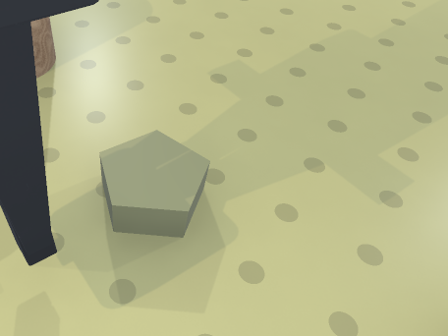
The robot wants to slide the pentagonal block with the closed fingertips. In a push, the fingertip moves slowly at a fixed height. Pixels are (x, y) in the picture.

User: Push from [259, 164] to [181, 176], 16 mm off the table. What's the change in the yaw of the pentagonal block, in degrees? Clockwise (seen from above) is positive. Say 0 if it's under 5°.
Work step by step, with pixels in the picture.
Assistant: In the picture, it goes mostly left.
The center of mass is at [152, 184]. Projected to the push's height, it's at [152, 177].
The push's line passes through the center of mass.
Pushing left, through the center of mass, slides it with almost no turn.
Answer: 0
